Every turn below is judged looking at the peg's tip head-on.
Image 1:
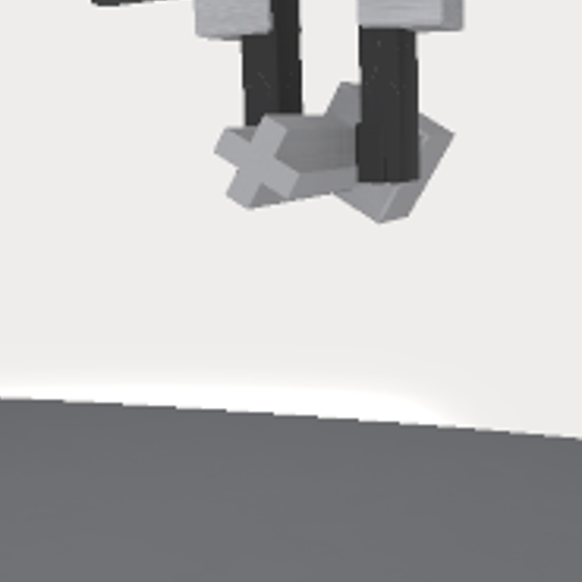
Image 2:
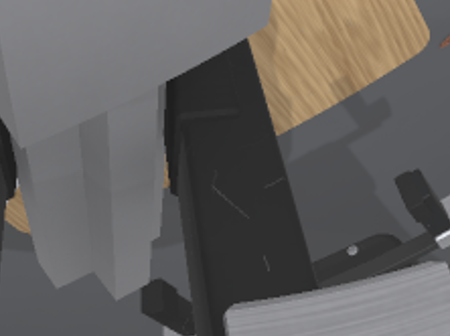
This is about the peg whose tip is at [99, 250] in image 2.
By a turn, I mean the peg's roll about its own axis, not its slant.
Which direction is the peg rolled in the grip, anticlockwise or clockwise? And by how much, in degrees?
Clockwise, 30°
